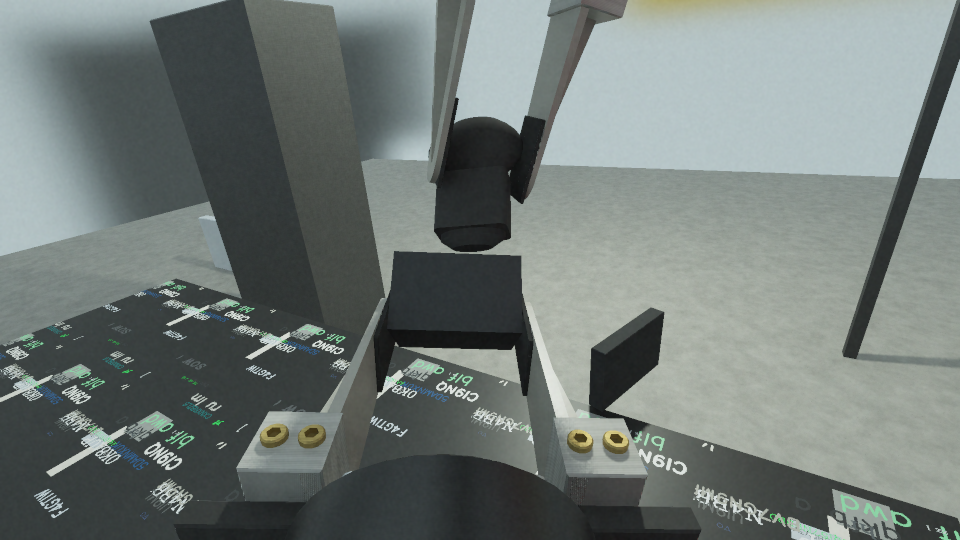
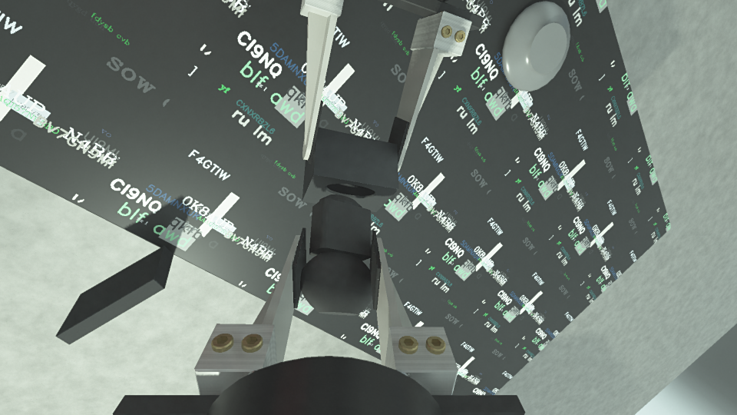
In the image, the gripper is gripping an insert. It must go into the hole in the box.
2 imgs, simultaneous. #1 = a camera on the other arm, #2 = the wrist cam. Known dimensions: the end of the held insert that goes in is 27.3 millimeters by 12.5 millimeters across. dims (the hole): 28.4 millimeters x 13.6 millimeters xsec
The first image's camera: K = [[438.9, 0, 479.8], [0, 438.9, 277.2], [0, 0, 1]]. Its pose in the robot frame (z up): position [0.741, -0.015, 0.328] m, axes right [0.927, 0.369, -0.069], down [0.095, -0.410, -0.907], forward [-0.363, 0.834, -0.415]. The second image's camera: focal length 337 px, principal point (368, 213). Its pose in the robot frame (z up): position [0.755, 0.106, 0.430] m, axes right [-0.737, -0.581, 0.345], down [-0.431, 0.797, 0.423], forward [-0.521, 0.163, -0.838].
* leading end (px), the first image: (472, 248)
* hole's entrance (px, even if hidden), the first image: (458, 264)
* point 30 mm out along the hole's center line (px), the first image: (461, 199)
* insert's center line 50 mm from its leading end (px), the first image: (475, 145)
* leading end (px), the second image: (342, 198)
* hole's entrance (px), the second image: (351, 191)
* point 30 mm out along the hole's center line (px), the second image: (350, 241)
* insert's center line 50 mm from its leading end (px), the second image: (339, 289)
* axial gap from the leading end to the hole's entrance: 7 mm
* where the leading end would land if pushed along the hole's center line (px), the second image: (342, 188)
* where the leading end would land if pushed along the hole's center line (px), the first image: (472, 263)

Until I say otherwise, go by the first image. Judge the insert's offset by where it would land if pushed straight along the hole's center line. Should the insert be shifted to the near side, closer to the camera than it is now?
No

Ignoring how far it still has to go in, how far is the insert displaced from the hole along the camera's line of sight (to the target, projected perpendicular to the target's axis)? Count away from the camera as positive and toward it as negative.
-2 mm

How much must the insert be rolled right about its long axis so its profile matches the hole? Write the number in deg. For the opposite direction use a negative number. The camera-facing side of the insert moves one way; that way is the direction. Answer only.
15

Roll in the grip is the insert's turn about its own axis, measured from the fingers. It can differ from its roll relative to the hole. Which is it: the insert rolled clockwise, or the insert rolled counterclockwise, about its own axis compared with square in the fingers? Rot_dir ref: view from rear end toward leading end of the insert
clockwise

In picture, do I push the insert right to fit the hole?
No

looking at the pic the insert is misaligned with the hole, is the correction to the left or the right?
to the left

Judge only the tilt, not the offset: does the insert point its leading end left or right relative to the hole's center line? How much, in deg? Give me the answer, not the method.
0°

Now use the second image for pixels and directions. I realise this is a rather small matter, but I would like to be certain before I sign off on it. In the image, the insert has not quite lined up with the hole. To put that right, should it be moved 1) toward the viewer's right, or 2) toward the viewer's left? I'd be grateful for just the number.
1

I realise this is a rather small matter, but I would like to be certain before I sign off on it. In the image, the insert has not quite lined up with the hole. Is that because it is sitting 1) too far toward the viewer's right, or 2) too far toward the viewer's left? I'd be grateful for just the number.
2
